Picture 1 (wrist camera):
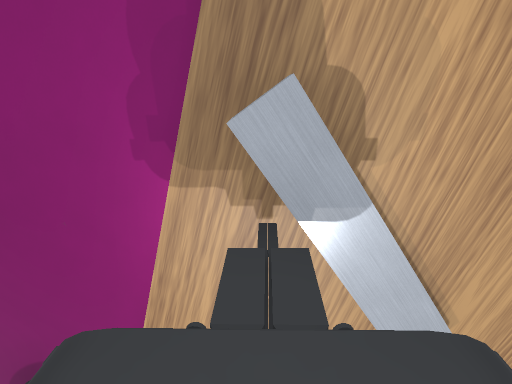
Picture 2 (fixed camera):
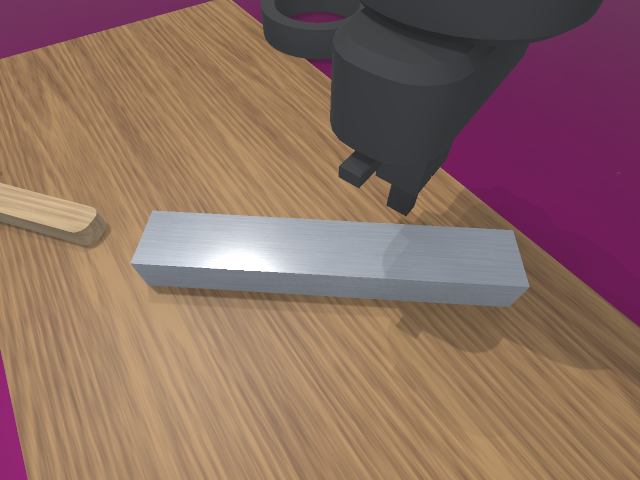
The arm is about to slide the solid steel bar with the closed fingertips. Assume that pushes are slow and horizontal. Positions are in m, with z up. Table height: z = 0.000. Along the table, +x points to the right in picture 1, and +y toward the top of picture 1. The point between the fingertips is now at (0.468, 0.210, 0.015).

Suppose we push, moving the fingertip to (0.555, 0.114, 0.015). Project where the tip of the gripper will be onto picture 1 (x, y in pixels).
(407, 373)

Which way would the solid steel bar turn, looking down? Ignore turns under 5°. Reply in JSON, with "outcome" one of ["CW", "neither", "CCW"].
{"outcome": "neither"}

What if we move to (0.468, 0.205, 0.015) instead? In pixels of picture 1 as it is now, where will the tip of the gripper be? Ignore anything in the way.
(267, 242)

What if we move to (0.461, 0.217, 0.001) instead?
(254, 208)

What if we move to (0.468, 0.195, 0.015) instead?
(267, 259)

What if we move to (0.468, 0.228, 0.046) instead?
(269, 232)

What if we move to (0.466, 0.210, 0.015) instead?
(263, 233)
